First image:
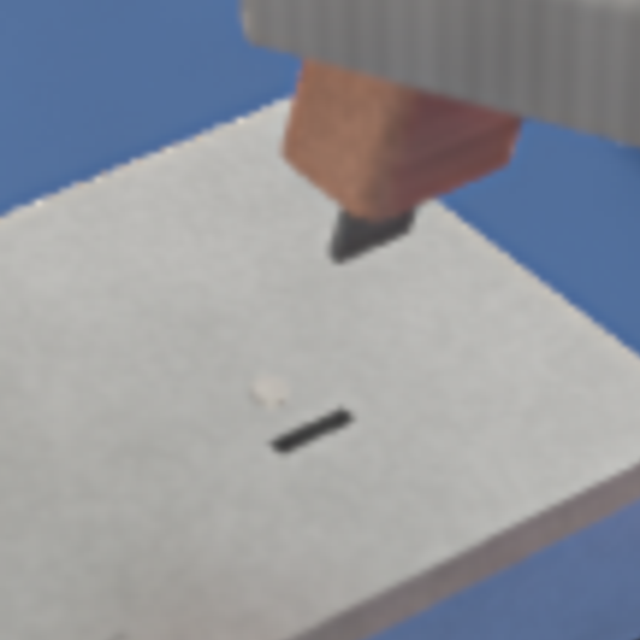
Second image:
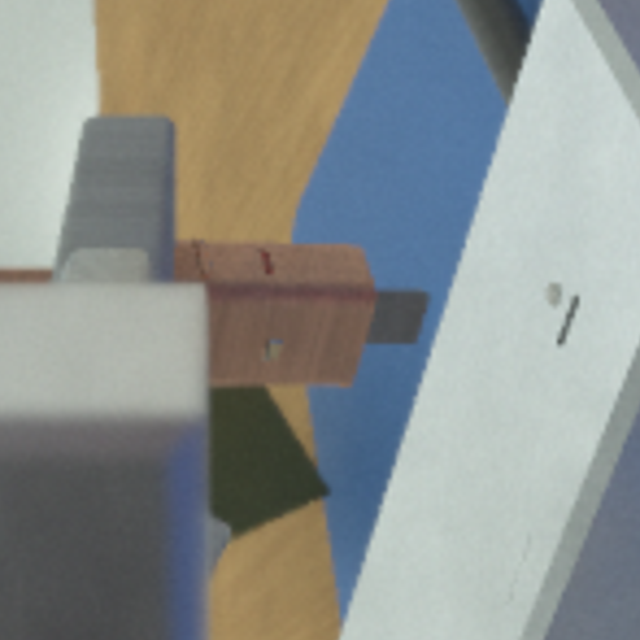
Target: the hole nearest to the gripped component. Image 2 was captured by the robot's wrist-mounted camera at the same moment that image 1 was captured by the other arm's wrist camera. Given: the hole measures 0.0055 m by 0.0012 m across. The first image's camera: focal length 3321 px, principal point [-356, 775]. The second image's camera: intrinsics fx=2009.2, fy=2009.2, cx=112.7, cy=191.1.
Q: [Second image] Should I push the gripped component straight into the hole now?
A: Yes. It's lined up and straight, so slide it straight in.
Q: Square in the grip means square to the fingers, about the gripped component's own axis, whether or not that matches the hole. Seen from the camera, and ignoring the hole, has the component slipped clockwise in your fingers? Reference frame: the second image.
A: Yes
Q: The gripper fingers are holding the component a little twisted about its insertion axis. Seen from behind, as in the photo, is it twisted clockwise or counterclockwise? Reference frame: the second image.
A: Clockwise
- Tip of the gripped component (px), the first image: [368, 244]
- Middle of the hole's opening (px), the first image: [312, 431]
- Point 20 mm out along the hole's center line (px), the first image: [404, 123]
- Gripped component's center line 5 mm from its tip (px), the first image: [392, 164]
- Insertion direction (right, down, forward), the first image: [-0.07, 0.67, 0.74]
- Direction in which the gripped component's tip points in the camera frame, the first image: [-0.07, 0.67, 0.74]
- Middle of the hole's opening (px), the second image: [568, 321]
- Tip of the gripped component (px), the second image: [421, 317]
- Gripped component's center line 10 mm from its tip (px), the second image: [302, 314]
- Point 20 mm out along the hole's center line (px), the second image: [332, 315]
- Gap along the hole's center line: 12.5 mm
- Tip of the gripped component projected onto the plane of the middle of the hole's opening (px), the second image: [568, 321]
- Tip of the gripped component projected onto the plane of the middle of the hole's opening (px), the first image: [312, 431]
